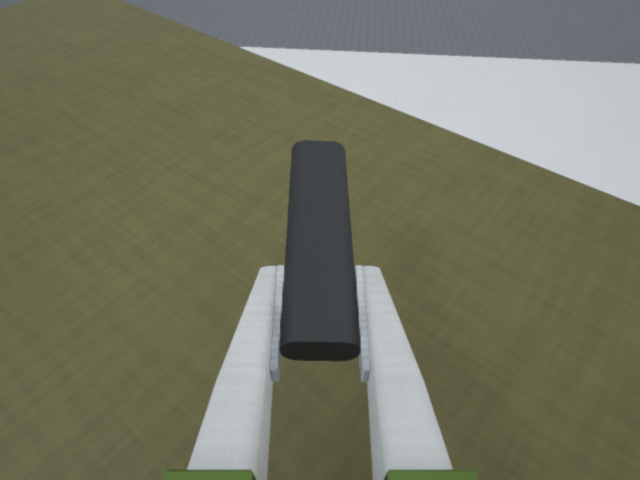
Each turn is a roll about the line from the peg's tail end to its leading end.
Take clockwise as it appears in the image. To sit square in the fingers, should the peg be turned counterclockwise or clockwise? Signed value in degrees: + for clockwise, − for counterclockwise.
-3
